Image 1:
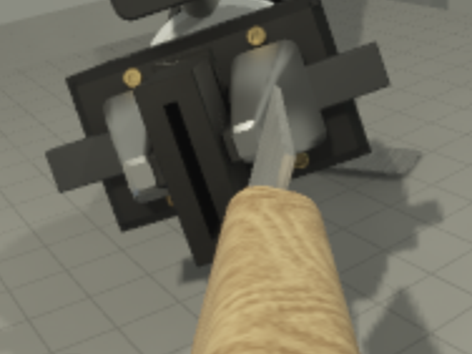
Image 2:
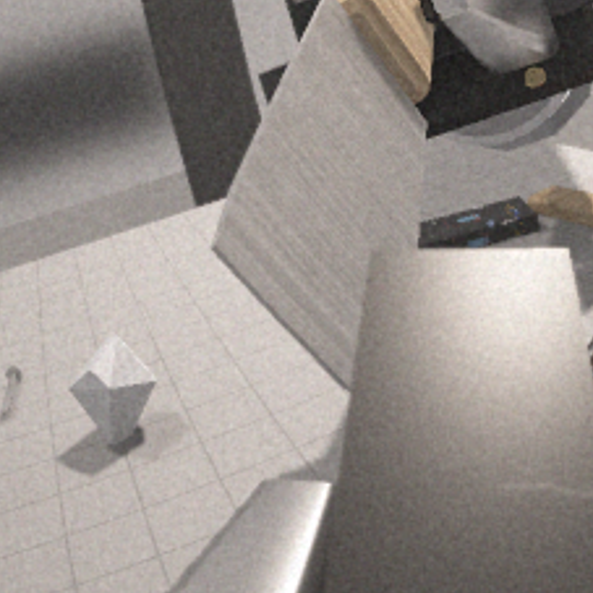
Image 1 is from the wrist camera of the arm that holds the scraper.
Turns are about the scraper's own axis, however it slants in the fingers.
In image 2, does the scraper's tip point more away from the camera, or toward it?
Toward

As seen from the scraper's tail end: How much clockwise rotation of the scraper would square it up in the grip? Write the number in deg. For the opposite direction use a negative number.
-12
